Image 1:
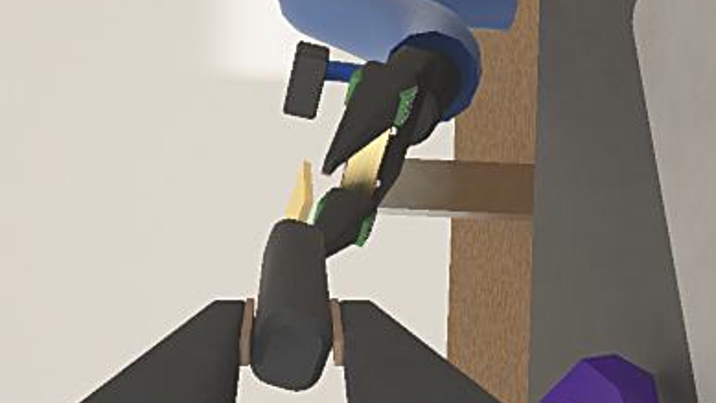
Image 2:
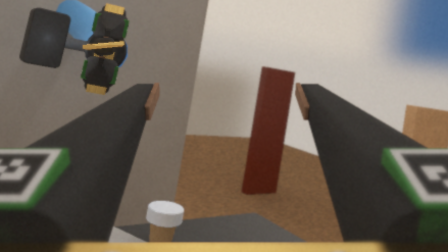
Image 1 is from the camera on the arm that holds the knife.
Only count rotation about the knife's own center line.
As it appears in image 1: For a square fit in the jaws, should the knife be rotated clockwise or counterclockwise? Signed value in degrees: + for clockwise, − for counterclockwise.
-18
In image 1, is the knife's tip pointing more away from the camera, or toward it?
away
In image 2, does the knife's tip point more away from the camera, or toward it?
toward
